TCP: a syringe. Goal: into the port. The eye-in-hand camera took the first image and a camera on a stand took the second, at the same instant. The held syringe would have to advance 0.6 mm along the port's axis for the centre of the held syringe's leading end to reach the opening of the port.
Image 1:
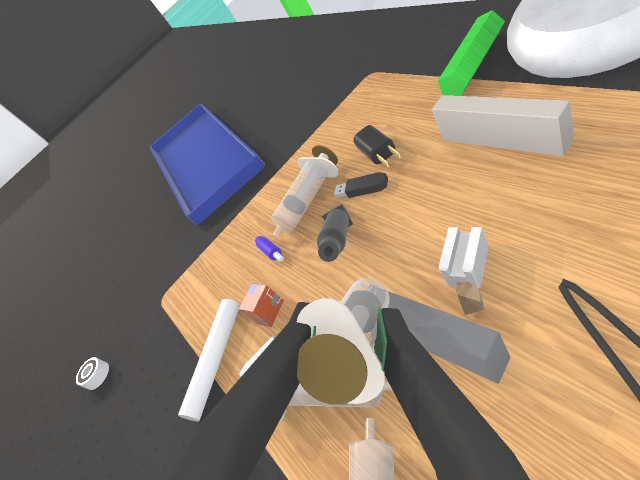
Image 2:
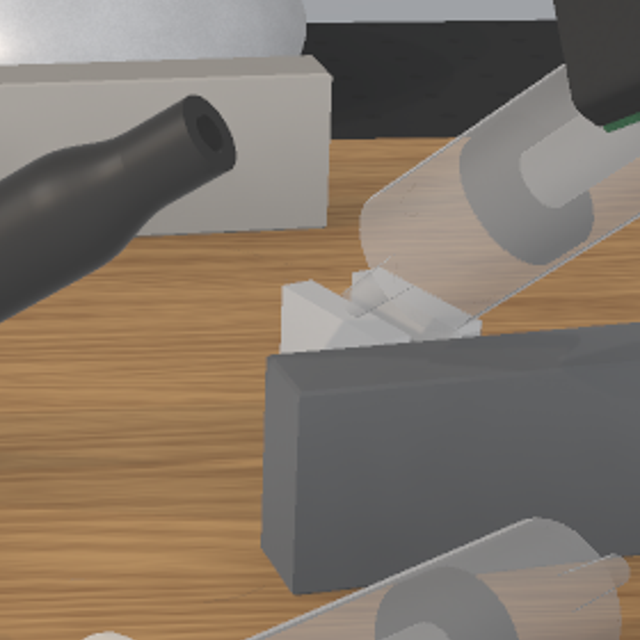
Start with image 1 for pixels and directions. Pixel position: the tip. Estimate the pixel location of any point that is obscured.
(372, 289)

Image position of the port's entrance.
(328, 251)

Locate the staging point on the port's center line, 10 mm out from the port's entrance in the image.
(327, 255)

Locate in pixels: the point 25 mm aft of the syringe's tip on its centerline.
(365, 304)

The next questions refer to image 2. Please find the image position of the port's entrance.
(209, 132)

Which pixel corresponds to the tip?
(352, 304)

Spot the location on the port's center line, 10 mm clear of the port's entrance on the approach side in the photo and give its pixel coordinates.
(264, 101)

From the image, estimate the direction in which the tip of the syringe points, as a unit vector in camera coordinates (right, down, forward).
[-0.65, 0.45, 0.61]

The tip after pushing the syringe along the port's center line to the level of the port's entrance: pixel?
(349, 305)

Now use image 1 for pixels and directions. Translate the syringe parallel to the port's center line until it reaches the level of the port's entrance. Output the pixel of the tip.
(372, 289)

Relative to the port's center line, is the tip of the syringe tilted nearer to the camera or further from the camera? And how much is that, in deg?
0.2° further

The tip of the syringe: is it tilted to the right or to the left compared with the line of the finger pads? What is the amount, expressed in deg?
14.1° right

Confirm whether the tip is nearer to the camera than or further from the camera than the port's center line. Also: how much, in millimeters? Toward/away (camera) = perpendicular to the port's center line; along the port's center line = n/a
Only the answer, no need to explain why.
21.5 mm further

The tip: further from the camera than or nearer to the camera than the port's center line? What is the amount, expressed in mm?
21.5 mm further

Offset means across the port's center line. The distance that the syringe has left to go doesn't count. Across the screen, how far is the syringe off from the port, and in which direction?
27.5 mm to the right

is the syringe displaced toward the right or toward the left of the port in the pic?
toward the right

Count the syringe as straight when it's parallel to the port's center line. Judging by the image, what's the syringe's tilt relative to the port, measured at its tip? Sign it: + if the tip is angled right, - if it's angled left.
11.3°

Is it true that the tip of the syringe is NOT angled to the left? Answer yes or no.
yes

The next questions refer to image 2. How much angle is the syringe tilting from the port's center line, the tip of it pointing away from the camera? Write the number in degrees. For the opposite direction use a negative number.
9.8

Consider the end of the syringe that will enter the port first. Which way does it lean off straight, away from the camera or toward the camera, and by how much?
Away from the camera, 9.8°
